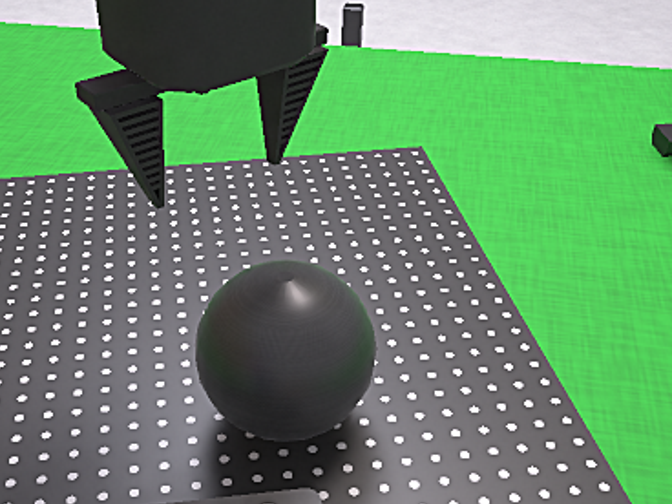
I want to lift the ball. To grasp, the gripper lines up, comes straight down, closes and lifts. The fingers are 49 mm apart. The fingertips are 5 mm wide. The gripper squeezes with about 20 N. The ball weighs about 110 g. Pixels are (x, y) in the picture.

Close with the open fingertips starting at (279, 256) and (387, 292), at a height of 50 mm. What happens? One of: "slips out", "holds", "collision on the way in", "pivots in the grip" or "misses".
misses
